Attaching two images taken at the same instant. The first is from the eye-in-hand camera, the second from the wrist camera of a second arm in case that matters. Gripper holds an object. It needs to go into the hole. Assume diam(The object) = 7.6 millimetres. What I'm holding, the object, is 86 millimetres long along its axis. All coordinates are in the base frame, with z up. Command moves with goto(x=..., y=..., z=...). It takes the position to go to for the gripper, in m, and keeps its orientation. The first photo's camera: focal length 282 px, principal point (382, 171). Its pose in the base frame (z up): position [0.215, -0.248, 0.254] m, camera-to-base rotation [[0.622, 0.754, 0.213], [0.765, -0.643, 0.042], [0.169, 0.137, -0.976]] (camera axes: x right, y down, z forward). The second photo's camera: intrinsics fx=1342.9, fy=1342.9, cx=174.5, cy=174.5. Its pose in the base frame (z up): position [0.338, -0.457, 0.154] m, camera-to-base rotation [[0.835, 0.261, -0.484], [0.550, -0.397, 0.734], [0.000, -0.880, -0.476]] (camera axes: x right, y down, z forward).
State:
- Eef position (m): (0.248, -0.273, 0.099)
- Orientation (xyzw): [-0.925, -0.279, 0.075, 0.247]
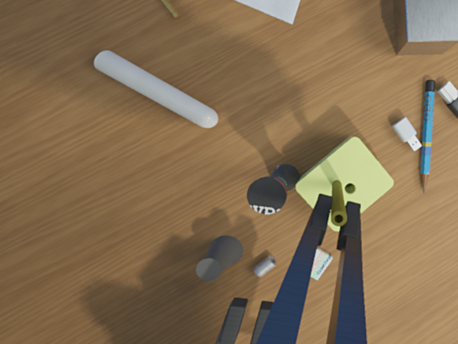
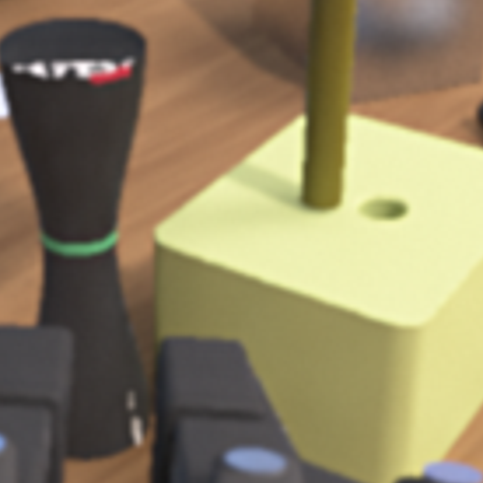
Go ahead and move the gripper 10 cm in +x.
goto(x=0.348, y=-0.273, z=0.099)
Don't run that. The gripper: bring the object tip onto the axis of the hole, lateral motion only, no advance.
goto(x=0.257, y=-0.267, z=0.099)
